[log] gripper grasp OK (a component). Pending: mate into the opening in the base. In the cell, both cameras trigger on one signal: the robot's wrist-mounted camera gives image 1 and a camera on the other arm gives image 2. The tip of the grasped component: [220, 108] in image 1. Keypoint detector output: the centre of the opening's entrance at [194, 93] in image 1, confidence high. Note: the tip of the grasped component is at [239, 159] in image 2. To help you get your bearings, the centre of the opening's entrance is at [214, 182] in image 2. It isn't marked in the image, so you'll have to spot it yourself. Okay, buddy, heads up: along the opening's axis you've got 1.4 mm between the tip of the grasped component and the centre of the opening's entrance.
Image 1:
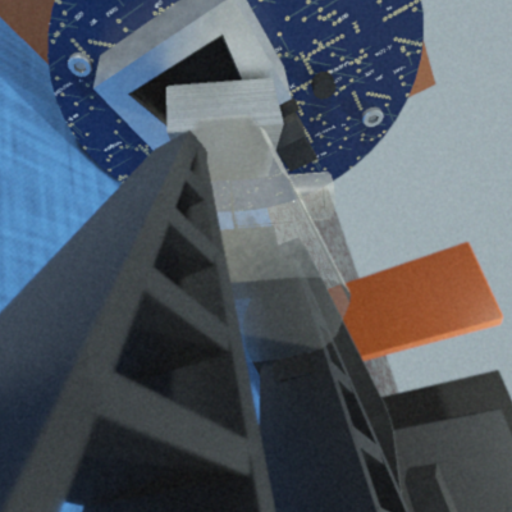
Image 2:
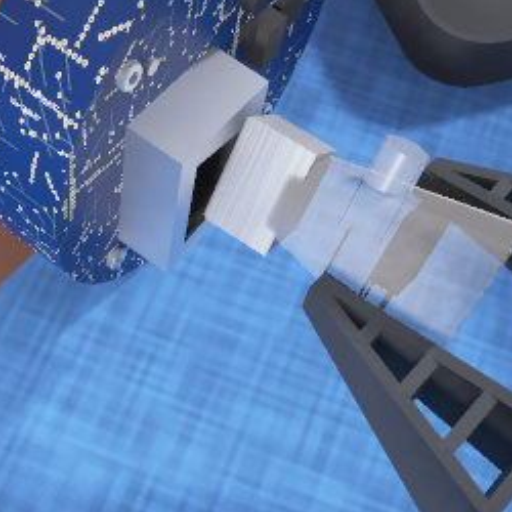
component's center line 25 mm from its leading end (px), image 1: [230, 188]
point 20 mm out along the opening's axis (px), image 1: [196, 151]
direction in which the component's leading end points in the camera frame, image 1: [-0.08, -0.81, 0.58]
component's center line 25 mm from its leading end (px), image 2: [342, 222]
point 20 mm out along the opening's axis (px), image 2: [292, 236]
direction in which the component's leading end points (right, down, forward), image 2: [-0.80, -0.56, 0.21]
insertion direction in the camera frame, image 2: [-0.77, -0.60, 0.23]
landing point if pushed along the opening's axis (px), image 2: [233, 155]
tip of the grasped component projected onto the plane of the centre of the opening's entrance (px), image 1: [219, 104]

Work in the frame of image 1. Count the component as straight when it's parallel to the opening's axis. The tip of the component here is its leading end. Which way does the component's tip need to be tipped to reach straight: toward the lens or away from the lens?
Away from the lens, by 2.5°.

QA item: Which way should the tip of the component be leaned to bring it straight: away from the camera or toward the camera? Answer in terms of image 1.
The tip should be leaned 2.5° away from the camera.

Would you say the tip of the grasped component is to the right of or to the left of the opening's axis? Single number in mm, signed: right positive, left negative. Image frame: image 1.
5.7

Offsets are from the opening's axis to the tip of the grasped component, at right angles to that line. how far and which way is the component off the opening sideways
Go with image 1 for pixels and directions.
5.7 mm right

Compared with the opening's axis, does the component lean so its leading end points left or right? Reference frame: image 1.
left

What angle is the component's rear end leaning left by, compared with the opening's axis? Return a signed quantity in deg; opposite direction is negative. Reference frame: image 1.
-1.7

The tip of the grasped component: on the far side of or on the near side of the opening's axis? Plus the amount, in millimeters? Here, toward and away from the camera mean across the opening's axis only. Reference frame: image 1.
3.3 mm to the far side

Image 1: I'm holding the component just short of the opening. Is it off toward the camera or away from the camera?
It's off away from the camera.

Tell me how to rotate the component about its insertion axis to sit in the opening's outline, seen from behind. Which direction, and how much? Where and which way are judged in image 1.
Counterclockwise, 30.0 degrees

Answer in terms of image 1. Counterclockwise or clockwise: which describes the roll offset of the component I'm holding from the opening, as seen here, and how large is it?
Clockwise, 30.0°.
